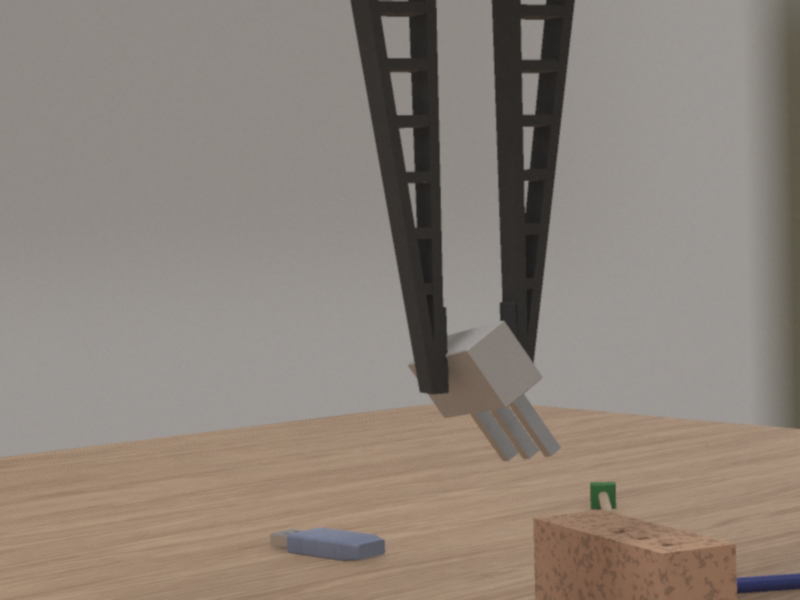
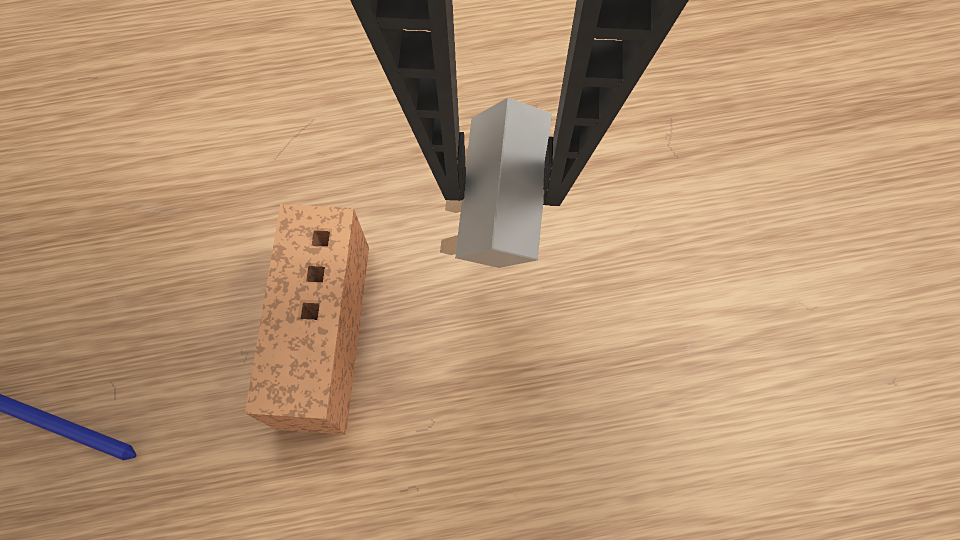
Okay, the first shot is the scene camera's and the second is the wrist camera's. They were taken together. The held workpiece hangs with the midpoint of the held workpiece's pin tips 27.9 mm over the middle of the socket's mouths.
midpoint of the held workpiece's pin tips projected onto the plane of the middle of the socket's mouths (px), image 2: (454, 243)
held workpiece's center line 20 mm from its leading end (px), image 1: (488, 392)

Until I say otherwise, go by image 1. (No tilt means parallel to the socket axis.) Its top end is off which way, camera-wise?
Toward the camera.

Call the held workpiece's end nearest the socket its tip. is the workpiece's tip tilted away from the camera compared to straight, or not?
yes
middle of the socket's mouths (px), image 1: (643, 536)
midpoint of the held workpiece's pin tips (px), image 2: (451, 205)
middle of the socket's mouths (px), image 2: (315, 273)
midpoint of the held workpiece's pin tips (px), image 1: (531, 454)

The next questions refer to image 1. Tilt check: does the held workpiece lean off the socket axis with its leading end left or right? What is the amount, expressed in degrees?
right, 32°

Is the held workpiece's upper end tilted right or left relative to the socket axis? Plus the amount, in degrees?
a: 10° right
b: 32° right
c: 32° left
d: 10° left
c

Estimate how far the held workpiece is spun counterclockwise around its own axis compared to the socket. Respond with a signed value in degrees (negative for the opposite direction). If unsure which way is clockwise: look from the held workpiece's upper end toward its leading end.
0

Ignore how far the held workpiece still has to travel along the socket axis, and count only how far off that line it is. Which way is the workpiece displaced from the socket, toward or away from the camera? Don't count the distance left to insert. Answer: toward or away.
toward

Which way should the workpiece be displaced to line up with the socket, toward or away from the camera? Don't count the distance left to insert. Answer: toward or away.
away
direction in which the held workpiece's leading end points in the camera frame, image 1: [0.57, 0.81, 0.13]
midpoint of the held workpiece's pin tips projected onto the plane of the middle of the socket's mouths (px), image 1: (534, 561)
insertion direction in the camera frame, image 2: [0.01, 0.33, 0.94]
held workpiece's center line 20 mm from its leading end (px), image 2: (488, 191)
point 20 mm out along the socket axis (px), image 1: (641, 465)
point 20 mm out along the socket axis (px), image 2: (300, 249)

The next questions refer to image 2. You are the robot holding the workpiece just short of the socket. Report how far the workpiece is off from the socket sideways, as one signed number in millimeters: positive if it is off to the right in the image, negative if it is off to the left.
+44.0 mm

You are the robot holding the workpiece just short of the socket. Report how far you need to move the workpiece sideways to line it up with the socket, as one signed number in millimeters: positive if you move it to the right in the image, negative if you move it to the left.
-44.0 mm
